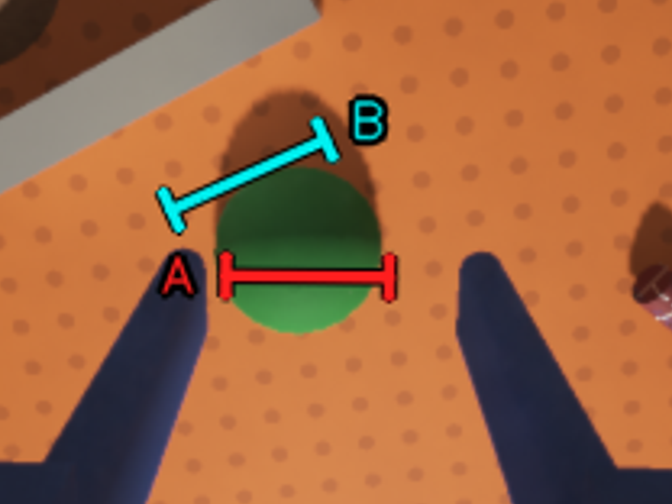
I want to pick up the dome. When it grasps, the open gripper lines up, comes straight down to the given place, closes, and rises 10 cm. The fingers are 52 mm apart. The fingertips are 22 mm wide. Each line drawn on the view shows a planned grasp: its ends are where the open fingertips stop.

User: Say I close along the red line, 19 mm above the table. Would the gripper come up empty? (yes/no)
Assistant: yes
